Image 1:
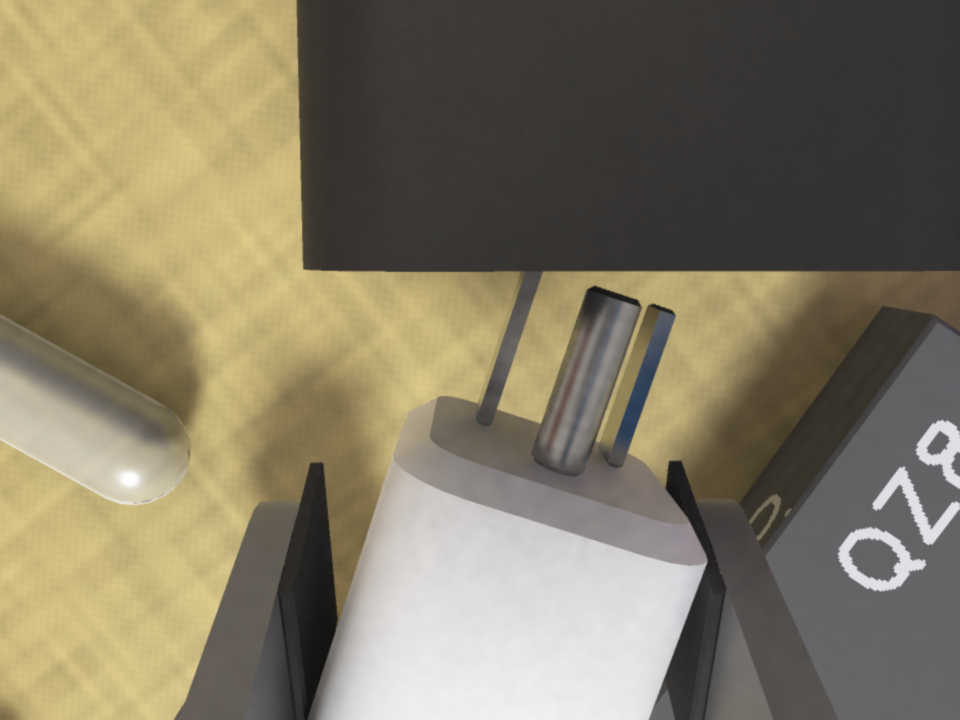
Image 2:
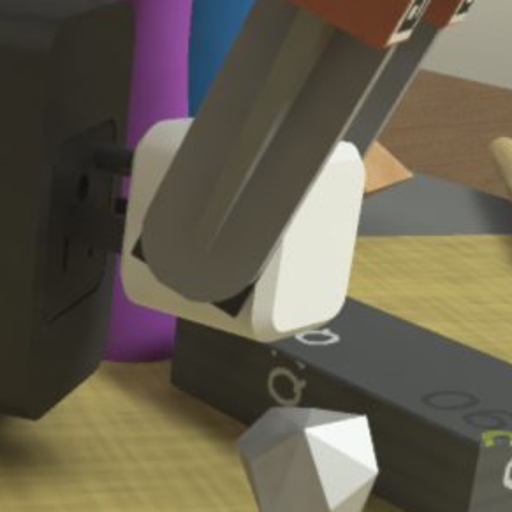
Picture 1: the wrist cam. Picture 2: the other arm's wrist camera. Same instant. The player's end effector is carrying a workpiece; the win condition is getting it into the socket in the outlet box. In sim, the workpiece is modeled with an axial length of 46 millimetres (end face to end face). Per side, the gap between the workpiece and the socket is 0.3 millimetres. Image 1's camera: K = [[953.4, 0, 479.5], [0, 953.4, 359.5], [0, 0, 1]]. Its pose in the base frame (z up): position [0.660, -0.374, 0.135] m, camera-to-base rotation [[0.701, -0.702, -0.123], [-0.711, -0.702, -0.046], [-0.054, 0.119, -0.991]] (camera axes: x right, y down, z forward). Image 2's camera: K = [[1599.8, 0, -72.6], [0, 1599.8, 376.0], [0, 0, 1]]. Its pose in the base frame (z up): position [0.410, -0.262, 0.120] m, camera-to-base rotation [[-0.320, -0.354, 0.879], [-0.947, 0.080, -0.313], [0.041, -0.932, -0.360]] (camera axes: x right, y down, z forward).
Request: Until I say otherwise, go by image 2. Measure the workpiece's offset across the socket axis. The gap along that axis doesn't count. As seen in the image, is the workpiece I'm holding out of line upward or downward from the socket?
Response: upward
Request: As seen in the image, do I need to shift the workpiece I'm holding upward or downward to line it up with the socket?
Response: downward
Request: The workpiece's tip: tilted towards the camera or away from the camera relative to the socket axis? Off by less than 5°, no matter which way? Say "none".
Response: away
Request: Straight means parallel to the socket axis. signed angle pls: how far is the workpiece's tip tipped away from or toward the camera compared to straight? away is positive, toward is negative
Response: +18°
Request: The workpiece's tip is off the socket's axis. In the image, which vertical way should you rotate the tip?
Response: Down
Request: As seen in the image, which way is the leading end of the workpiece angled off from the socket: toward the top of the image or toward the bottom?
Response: top
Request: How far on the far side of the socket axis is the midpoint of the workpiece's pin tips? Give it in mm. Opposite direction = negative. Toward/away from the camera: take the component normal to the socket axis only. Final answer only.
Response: -1
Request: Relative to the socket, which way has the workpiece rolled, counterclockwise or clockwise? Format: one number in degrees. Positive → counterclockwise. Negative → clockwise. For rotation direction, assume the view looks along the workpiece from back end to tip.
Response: -4
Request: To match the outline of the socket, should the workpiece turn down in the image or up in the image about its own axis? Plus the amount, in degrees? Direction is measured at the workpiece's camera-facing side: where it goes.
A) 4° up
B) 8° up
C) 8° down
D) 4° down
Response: D
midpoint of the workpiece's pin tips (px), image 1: [606, 288]
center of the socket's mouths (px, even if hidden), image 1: [598, 260]
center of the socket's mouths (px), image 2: [80, 219]
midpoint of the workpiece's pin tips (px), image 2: [96, 189]
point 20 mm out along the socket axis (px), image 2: [188, 237]
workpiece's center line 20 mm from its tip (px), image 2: [188, 212]
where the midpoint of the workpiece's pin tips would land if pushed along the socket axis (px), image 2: [83, 187]
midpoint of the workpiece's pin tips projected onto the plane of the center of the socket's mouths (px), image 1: [606, 261]
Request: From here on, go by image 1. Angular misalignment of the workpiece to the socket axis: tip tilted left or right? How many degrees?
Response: 18° right
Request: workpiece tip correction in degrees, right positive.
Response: -18
